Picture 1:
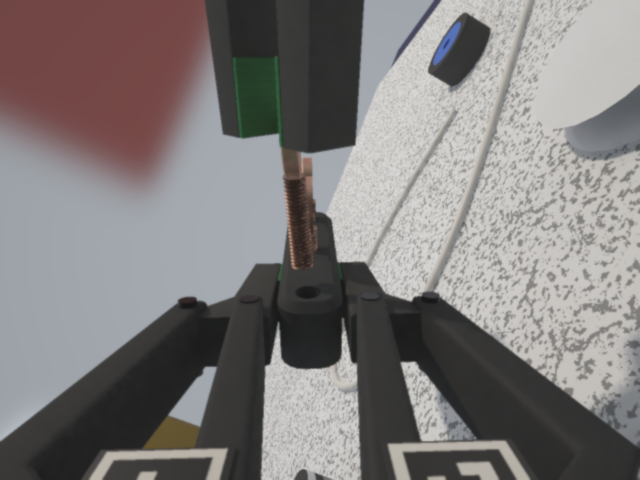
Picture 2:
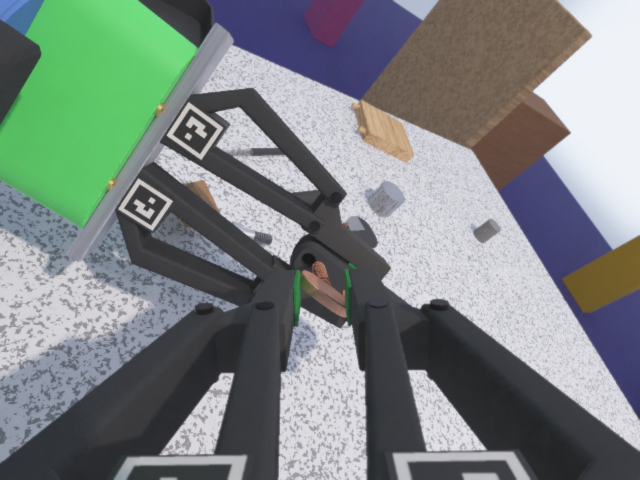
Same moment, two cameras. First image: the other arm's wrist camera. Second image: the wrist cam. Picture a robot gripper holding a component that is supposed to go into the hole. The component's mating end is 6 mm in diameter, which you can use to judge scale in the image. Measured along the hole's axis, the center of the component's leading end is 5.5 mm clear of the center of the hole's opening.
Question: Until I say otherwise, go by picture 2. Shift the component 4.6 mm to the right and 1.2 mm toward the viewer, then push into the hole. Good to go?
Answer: No. That move goes the wrong way. Tilt the component's back end 6° to the left, pivoting on its leading end. Shift the component 4.6 mm to the left and 1.2 mm toward the viewer. Then push it straight in.
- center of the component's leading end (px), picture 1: [302, 265]
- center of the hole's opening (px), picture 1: [307, 292]
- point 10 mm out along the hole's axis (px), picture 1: [307, 257]
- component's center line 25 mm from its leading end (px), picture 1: [293, 172]
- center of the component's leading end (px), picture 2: [318, 268]
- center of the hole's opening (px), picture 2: [308, 260]
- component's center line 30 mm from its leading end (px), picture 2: [324, 291]
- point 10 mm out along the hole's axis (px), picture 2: [307, 267]
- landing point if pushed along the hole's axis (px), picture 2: [318, 264]
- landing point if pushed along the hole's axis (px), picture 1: [303, 283]
